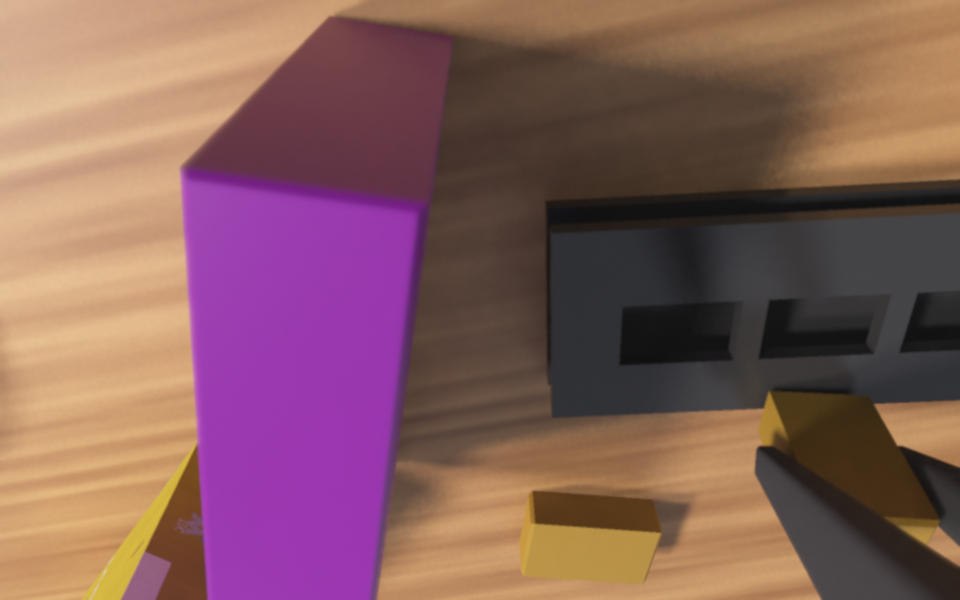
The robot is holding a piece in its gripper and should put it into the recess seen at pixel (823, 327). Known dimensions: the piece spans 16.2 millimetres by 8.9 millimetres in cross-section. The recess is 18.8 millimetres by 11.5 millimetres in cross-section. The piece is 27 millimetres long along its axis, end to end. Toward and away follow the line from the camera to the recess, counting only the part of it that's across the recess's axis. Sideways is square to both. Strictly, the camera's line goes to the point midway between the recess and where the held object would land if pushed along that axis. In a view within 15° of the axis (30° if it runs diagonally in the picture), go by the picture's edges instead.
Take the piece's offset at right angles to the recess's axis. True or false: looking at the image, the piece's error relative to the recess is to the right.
False
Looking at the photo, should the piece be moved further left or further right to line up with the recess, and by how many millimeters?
Further right, 8.8 mm
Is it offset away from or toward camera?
Away
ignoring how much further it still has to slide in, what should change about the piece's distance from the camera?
make it closer
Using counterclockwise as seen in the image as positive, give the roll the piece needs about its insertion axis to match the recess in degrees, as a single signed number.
3
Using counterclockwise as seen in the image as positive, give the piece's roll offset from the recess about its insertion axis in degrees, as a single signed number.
-3
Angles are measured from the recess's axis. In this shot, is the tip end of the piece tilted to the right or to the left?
It's tilted to the right.
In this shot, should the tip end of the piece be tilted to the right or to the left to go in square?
It should be tilted to the left.
